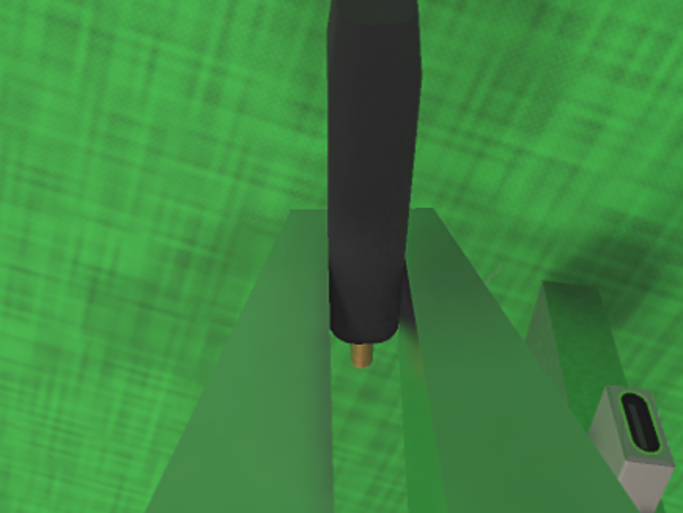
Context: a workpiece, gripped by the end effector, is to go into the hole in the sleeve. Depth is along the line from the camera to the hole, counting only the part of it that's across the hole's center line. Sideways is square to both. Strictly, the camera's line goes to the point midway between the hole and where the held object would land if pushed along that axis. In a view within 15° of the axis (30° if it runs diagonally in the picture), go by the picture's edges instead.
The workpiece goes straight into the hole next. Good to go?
Not yet. Tilt the workpiece's back end 13 degrees to the far side, pivoting on its tip. Roll it 6 degrees clockwise, as seen from its back end. Shift the workpiece 3.3 cm right and 1.3 cm to the far side. Then slide it straight in.
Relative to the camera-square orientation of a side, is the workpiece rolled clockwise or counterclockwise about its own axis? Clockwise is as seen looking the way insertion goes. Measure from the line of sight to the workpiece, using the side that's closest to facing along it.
counterclockwise
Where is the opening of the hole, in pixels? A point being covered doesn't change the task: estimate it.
(639, 421)
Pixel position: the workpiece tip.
(360, 336)
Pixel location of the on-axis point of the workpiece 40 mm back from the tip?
(373, 49)
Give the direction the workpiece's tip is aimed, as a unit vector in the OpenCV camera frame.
[0.00, 0.74, 0.68]
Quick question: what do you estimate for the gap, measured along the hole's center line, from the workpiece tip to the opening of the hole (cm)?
1.2 cm
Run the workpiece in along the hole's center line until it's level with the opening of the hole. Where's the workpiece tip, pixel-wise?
(350, 407)
